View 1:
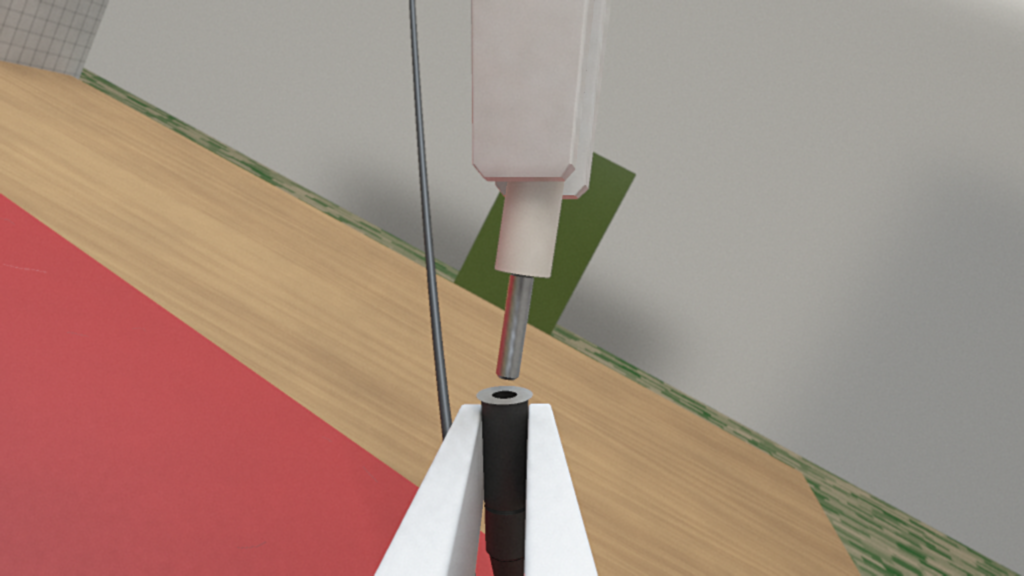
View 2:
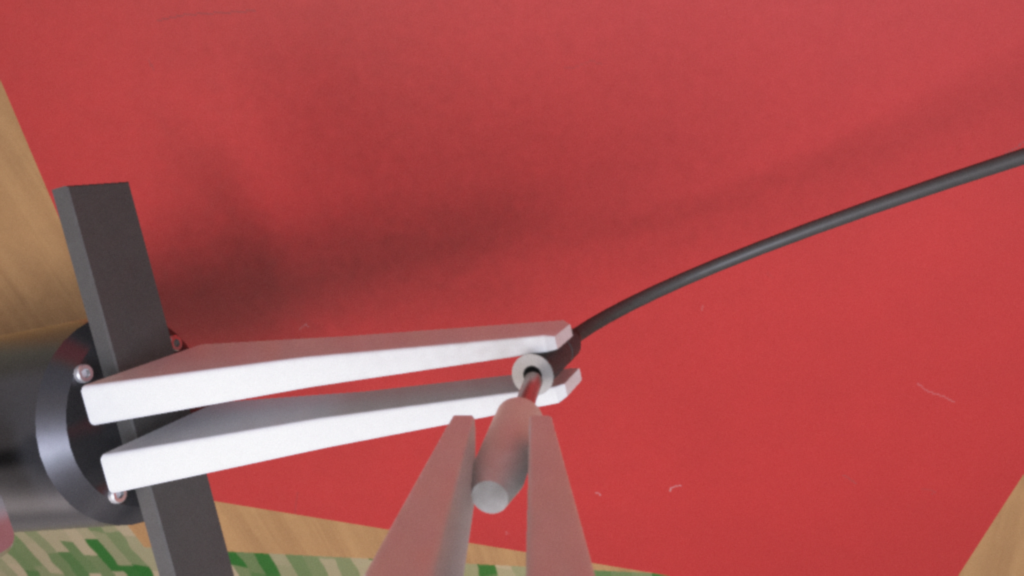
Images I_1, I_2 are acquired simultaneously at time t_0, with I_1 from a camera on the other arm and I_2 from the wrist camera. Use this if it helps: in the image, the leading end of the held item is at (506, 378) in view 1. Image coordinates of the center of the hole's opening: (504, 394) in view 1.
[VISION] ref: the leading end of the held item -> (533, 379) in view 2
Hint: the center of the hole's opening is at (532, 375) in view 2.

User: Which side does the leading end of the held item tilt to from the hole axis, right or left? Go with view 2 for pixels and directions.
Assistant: left
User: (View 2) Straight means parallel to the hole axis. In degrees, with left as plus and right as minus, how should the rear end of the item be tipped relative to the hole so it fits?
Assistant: +8°
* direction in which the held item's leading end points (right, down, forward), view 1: [-0.14, 0.99, 0.09]
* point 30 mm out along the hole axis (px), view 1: (500, 216)
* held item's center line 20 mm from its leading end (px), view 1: (524, 260)
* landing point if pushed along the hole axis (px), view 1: (507, 392)
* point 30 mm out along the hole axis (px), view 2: (483, 421)
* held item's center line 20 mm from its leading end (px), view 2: (517, 423)
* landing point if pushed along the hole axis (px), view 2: (537, 376)
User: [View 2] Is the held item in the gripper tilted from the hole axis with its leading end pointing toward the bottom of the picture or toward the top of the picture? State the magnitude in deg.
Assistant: up, 8°
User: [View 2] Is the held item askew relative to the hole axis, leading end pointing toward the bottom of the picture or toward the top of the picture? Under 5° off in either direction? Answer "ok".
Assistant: up
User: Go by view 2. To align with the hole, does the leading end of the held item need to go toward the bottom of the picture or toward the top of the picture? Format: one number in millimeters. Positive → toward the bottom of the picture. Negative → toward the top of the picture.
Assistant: -0.1
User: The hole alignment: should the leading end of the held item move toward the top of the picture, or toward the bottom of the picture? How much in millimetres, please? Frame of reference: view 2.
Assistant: up, 0.1 mm
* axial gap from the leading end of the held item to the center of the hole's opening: 2.5 mm
